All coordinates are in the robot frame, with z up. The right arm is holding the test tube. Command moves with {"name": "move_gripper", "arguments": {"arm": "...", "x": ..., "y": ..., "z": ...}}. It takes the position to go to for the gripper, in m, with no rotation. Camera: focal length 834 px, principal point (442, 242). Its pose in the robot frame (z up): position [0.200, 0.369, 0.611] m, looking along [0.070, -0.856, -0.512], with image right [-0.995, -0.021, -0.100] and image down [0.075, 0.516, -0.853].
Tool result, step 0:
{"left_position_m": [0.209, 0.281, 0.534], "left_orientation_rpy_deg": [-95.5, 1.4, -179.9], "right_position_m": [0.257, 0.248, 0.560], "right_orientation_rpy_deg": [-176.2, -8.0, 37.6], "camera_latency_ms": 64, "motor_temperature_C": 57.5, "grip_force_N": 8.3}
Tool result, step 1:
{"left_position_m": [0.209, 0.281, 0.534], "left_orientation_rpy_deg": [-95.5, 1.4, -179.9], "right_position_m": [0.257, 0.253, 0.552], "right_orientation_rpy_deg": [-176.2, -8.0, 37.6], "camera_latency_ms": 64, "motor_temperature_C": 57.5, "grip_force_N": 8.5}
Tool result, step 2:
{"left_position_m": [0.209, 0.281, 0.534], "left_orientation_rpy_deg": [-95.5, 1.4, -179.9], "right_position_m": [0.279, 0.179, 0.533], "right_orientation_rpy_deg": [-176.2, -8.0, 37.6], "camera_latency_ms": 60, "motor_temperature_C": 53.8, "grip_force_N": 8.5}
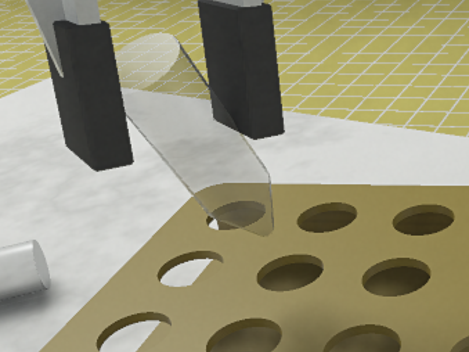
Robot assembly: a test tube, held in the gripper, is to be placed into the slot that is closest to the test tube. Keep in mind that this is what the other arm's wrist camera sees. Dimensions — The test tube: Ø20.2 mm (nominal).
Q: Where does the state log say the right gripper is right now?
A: [0.279, 0.179, 0.533]
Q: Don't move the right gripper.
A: {"name": "move_gripper", "arguments": {"arm": "right", "x": 0.279, "y": 0.179, "z": 0.533}}
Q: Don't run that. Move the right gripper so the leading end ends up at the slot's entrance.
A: {"name": "move_gripper", "arguments": {"arm": "right", "x": 0.278, "y": 0.169, "z": 0.512}}
